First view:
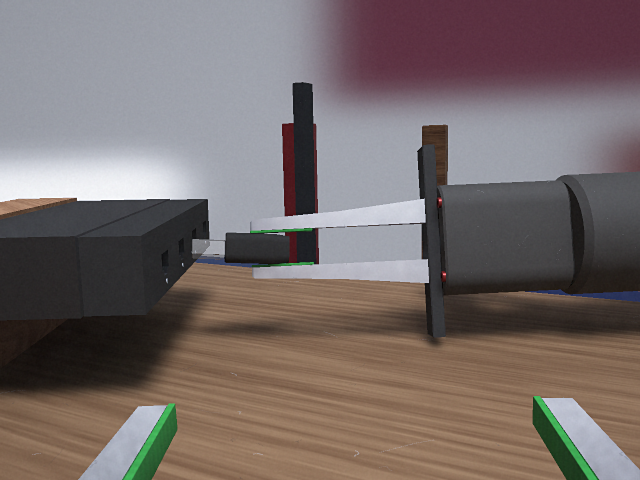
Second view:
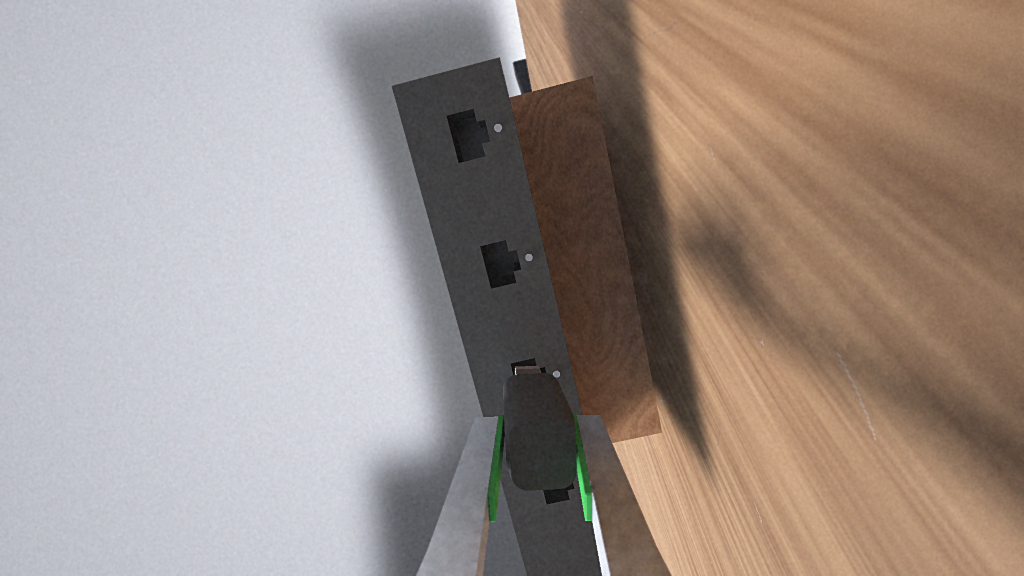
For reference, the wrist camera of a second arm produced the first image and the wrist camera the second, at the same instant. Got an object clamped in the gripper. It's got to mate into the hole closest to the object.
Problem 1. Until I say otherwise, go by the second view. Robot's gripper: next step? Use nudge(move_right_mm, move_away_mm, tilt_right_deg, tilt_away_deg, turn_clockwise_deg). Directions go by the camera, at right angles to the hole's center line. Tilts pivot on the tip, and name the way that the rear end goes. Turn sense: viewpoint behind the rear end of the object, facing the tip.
nudge(0.0, 0.3, -3, 7, -11)
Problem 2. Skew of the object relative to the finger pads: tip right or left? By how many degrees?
4 degrees left
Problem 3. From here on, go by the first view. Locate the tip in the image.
(192, 246)
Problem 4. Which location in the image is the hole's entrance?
(181, 247)
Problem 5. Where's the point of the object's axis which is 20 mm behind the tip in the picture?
(235, 248)
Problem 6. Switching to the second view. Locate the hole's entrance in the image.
(527, 380)
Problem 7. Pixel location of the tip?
(527, 386)
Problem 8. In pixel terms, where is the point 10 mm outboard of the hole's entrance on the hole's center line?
(528, 394)
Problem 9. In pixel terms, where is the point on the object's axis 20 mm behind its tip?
(533, 410)
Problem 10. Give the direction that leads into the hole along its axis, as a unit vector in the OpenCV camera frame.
[0.01, -0.21, 0.98]
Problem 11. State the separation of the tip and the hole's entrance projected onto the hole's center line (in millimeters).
5.1
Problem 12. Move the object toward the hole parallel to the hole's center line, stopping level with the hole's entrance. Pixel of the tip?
(527, 379)
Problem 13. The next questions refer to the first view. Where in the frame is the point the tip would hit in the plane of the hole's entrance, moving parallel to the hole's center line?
(181, 246)
